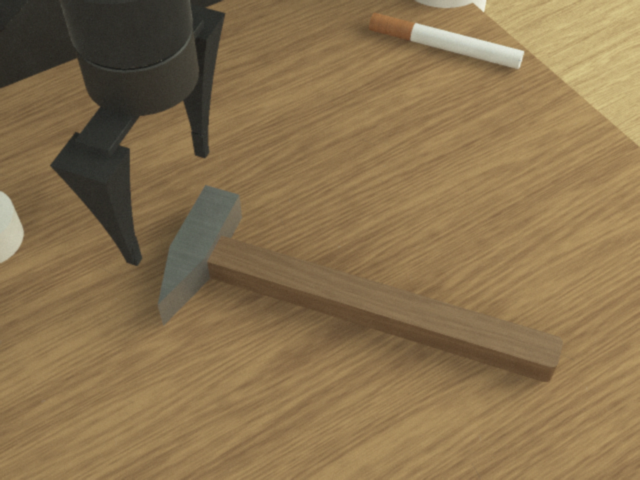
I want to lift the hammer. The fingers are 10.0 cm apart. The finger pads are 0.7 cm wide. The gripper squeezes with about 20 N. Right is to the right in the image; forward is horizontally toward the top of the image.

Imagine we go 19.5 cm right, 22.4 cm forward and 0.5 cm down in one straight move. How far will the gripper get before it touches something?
All the way
